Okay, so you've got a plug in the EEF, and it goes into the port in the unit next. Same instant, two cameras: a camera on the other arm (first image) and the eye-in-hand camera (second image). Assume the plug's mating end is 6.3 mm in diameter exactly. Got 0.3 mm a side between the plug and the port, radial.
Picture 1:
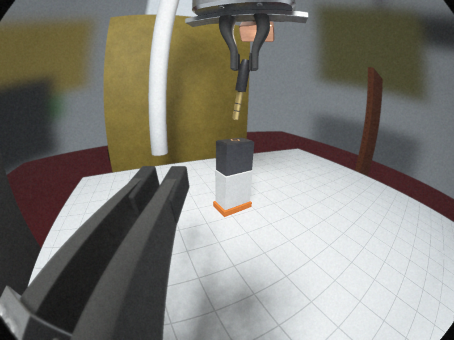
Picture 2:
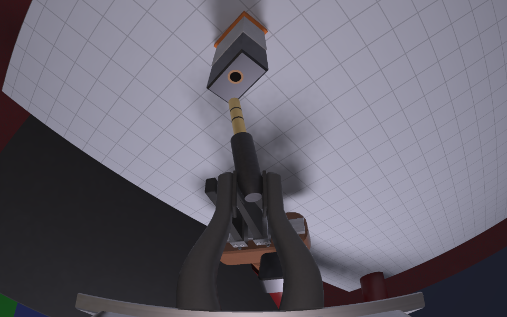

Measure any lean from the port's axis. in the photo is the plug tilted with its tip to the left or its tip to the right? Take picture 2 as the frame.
left

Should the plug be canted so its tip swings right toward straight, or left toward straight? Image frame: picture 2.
Right

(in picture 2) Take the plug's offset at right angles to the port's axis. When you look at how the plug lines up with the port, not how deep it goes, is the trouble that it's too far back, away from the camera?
Yes

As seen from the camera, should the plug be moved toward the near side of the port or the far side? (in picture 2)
near

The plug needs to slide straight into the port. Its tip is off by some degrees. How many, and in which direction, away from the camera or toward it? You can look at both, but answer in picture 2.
5.4 degrees, toward the camera.

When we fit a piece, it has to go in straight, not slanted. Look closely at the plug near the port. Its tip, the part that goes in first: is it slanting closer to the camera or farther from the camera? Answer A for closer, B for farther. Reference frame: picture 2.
A
